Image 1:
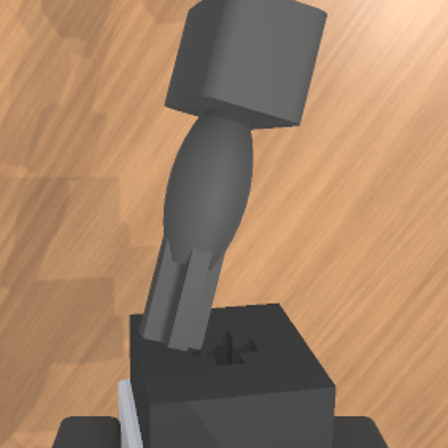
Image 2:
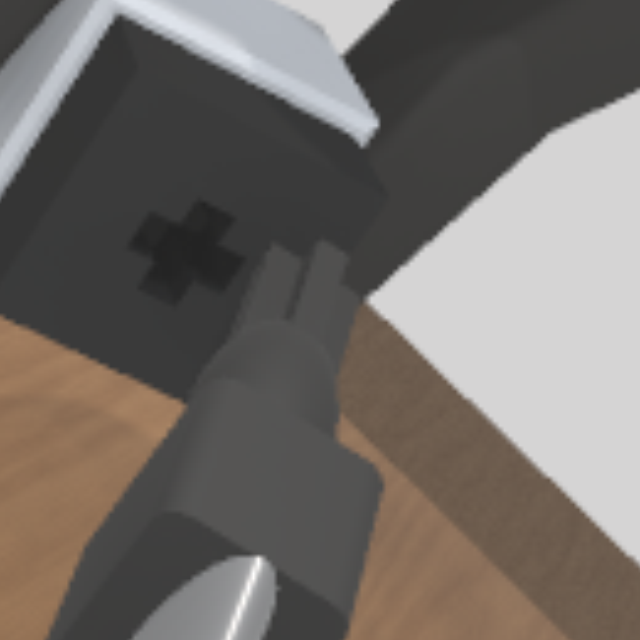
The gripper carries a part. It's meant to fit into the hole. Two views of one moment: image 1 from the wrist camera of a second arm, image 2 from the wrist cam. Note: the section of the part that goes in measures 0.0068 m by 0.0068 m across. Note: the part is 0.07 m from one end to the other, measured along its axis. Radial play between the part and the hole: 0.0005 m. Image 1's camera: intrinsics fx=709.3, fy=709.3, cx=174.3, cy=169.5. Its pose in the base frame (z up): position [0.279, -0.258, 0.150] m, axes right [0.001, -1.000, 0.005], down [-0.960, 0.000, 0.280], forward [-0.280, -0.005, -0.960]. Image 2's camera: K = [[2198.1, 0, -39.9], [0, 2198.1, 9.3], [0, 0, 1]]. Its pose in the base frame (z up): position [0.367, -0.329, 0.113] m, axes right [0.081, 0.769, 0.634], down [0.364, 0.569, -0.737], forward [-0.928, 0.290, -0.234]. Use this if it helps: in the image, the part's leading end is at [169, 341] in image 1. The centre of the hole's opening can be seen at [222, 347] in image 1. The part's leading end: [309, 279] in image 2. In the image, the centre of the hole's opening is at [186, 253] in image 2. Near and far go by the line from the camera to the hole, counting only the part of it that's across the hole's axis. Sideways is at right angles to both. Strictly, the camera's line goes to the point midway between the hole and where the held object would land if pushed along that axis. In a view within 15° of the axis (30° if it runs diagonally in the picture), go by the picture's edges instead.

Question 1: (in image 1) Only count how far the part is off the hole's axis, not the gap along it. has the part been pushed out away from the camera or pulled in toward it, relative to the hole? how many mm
pulled in toward the camera, 5 mm
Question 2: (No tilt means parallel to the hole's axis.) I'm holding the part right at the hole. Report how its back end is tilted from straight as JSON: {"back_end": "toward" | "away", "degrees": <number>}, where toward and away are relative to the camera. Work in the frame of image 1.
{"back_end": "away", "degrees": 19}
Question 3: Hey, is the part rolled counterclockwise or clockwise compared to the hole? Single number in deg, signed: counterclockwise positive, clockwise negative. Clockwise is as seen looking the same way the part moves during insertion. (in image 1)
3
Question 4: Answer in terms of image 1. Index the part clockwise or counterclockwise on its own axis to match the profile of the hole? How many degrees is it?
Clockwise, 3°
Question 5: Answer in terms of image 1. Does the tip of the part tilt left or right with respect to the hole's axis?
Left
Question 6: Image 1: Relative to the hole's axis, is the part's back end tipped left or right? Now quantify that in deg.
Right, 14°
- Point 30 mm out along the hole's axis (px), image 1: [228, 97]
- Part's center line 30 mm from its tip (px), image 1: [235, 82]
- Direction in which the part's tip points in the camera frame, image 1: [-0.25, 0.97, -0.04]
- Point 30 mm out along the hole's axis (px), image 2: [278, 509]
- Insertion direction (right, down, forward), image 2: [-0.08, -0.37, 0.93]
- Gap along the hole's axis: 0.3 cm
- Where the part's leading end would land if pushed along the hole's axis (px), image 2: [298, 256]
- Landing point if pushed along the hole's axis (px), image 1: [169, 367]
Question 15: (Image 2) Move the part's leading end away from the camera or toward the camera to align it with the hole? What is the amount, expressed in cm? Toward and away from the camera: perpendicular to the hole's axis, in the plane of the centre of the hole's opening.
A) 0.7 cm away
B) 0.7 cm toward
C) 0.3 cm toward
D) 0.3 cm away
C
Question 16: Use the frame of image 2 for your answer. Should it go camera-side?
Yes.
